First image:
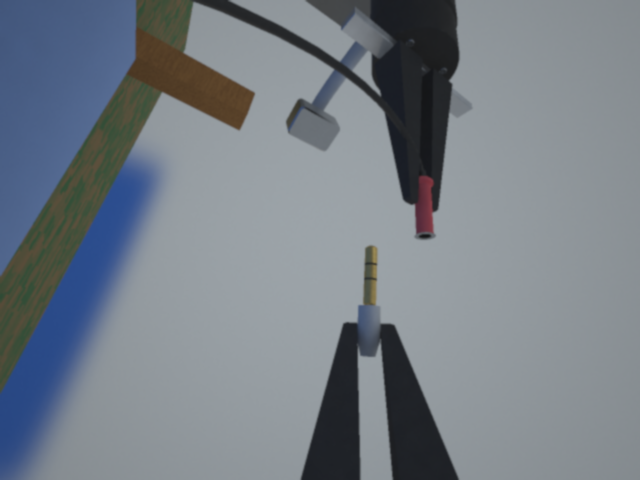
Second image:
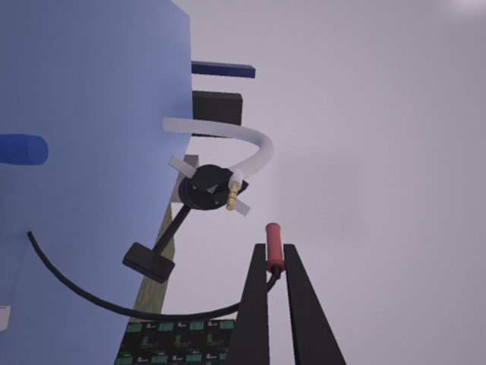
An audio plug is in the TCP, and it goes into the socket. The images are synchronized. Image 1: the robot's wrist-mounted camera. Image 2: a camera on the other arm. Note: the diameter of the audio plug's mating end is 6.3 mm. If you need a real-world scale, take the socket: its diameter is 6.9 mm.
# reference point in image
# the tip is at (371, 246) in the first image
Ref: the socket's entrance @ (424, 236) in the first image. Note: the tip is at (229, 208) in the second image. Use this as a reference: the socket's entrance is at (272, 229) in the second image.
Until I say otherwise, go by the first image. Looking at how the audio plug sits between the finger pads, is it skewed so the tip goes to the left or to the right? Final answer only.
Right
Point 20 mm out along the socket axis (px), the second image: (271, 212)
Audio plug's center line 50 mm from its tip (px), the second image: (237, 174)
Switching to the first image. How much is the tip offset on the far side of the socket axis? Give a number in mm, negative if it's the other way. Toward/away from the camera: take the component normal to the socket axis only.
-17
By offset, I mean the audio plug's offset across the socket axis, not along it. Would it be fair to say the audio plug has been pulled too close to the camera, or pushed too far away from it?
pulled
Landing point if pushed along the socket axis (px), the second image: (228, 218)
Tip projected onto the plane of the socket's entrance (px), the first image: (371, 225)
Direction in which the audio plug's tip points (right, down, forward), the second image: [-0.08, 0.54, -0.84]
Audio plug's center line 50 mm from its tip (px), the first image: (368, 349)
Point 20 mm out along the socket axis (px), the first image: (426, 270)
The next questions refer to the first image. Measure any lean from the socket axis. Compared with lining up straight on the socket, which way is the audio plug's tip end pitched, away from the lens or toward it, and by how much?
Toward the lens, 4°
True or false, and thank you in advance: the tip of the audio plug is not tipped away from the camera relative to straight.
True
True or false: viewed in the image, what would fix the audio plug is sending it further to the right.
True
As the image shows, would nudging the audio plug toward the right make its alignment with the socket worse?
No
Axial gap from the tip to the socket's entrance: 12 mm
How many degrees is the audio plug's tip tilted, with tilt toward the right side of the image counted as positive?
2°
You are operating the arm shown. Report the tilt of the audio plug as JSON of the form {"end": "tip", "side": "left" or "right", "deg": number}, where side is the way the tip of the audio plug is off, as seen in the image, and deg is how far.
{"end": "tip", "side": "right", "deg": 2}
